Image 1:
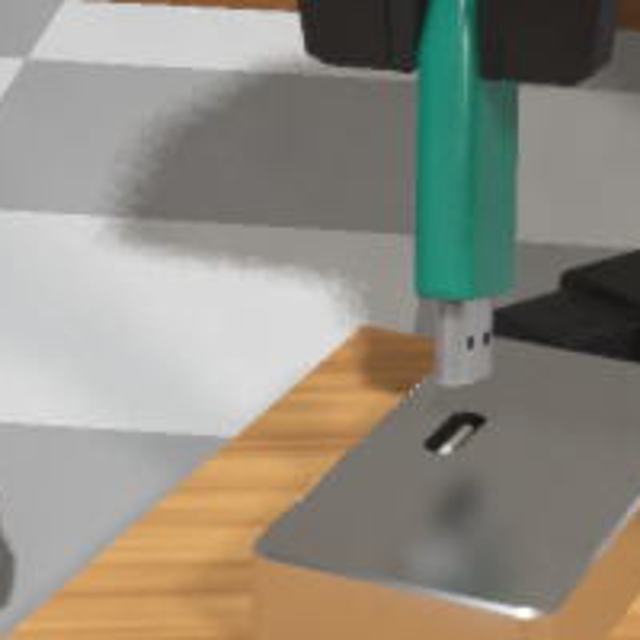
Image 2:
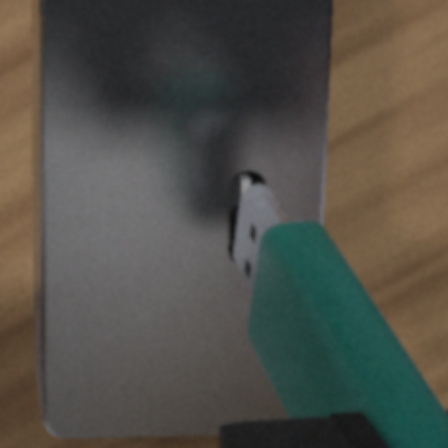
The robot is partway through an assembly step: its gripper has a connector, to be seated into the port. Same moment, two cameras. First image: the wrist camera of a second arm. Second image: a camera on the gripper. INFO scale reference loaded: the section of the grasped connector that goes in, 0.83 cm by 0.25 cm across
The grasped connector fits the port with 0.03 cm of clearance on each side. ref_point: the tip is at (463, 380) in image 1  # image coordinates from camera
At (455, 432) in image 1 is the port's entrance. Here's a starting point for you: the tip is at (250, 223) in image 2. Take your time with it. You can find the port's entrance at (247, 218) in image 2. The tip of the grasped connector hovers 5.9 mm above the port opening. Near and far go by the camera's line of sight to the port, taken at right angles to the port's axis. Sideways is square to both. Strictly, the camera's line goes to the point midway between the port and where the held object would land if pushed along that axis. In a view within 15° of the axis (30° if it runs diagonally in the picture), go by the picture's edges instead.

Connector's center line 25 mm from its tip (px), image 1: (469, 70)
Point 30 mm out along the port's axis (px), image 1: (473, 85)
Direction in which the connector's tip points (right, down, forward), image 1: [-0.01, 0.98, 0.19]
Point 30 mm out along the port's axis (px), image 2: (366, 414)
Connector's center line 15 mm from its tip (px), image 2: (327, 356)
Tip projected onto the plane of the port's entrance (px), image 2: (233, 195)
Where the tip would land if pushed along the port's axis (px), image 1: (459, 445)
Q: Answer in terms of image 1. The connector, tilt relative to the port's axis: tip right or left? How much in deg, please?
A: Right, 2°
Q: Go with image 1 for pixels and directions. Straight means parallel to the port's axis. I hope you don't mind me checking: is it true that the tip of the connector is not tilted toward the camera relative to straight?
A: No
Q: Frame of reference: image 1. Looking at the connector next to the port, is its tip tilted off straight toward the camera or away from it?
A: Its tip is tilted off toward the camera.
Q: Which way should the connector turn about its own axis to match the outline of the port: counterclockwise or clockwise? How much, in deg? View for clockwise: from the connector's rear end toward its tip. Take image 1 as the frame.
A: 0°
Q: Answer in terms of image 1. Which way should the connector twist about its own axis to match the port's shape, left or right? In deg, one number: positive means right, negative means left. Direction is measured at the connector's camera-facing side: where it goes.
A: 0
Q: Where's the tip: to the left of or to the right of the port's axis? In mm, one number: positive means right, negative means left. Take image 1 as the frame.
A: 0
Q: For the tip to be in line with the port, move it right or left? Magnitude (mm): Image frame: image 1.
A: 0 mm
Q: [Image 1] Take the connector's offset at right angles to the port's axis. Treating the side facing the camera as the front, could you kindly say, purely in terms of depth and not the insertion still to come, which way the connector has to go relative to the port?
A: Toward the back
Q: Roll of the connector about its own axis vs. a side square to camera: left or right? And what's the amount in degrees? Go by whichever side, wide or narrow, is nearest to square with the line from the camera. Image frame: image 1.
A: Left, 20°
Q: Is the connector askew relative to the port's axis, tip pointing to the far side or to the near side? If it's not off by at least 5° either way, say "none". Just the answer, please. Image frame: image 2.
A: Near side
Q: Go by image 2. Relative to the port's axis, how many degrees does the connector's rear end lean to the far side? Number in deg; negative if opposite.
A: 17
